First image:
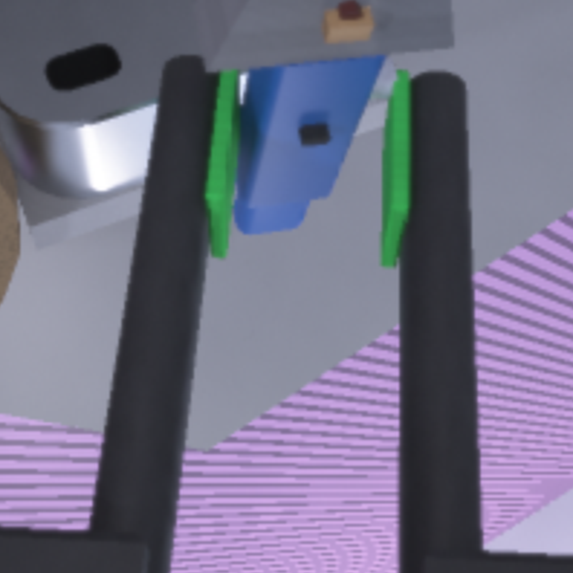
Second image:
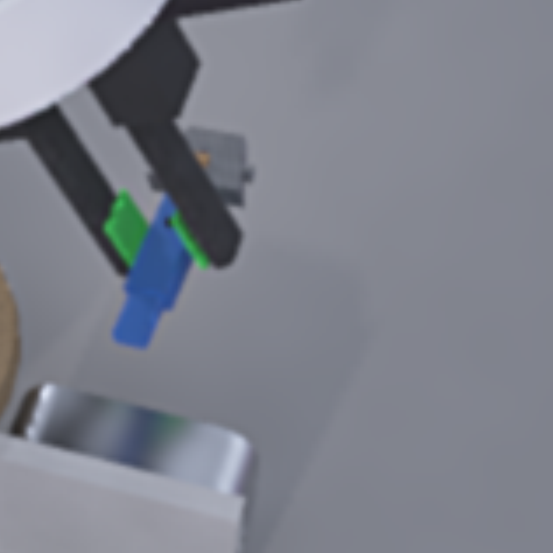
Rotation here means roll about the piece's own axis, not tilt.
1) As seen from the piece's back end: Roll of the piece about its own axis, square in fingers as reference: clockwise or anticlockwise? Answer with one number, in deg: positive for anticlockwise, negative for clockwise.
+16
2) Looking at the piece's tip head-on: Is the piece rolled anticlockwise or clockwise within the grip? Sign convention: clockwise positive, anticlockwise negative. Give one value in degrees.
+16
